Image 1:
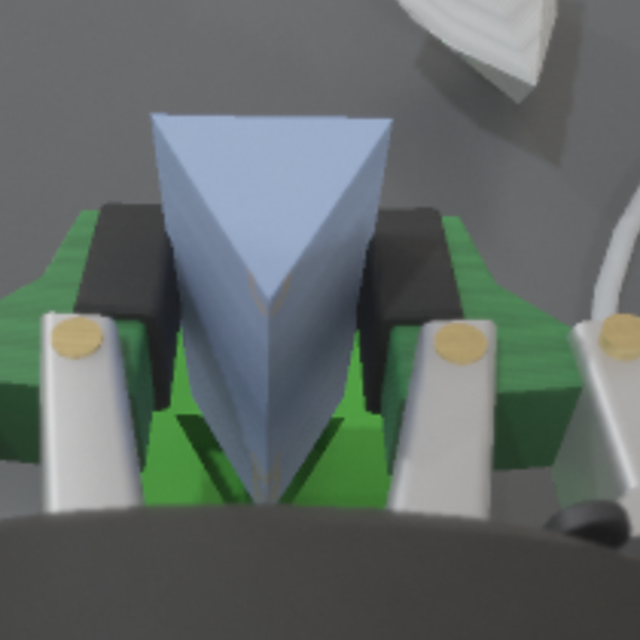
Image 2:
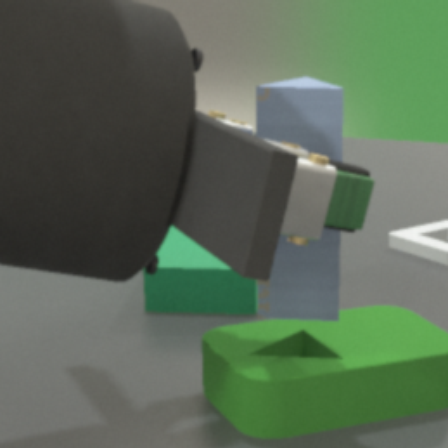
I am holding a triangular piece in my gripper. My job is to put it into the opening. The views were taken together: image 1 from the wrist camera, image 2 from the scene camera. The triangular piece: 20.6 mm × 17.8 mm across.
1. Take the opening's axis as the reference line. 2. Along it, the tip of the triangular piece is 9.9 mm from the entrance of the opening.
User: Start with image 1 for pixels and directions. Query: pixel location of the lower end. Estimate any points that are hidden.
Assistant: [266, 436]
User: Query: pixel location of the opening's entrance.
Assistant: [258, 461]
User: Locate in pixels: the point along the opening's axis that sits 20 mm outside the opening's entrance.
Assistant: [258, 407]
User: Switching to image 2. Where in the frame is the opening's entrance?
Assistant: [298, 347]
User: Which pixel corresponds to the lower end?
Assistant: [300, 312]
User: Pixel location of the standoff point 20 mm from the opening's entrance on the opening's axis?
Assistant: [298, 273]
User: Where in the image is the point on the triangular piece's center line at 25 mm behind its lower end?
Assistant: [301, 216]
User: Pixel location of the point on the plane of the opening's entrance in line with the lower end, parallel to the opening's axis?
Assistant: [300, 348]
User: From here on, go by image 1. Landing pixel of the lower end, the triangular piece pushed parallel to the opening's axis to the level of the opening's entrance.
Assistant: [266, 461]
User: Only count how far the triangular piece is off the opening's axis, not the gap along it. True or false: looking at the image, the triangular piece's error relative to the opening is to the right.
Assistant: True
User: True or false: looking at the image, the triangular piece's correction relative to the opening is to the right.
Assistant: False
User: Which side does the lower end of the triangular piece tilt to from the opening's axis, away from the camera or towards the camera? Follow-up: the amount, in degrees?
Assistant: 0°
